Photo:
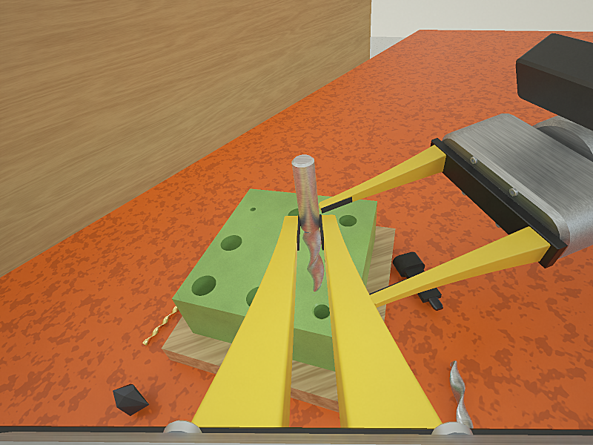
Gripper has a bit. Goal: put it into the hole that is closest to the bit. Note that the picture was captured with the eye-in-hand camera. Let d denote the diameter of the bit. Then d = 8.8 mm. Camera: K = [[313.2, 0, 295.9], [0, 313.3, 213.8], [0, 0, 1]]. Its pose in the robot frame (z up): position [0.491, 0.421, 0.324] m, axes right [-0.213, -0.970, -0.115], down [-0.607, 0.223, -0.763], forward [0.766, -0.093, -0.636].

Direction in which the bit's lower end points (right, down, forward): [0.11, 0.76, 0.64]
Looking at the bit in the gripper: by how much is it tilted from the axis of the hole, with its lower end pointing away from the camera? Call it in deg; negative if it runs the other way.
0
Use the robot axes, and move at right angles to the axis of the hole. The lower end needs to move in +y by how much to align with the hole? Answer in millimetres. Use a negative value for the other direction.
-1.5
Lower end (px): [317, 285]
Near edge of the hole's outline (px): [322, 317]
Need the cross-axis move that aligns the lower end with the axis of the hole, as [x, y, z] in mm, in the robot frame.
[3.4, -1.5, 0.0]
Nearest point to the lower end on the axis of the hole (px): [318, 280]
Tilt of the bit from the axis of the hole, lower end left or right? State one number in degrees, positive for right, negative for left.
0
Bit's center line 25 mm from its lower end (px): [313, 253]
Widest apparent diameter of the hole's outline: 17 px
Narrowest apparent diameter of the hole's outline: 14 px
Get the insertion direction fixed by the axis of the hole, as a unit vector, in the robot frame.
[0.00, 0.00, -1.00]
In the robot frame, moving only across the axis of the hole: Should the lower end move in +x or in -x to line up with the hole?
+x
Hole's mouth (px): [321, 310]
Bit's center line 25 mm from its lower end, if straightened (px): [313, 253]
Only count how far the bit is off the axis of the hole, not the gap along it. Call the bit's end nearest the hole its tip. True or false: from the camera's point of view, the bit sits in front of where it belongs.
True
